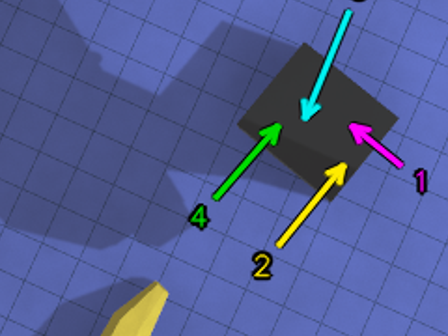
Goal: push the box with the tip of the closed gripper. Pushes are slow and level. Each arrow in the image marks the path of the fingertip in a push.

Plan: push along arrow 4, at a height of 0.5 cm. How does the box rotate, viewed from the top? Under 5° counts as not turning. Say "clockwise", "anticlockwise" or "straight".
clockwise
